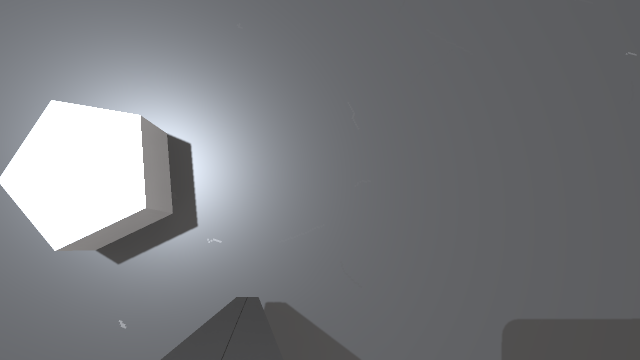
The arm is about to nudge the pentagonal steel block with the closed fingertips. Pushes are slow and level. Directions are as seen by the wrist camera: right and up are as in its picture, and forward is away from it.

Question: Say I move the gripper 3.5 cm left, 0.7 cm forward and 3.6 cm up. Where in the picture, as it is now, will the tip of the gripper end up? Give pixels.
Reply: (139, 181)

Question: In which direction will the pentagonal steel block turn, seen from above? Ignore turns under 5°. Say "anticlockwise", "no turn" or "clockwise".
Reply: anticlockwise
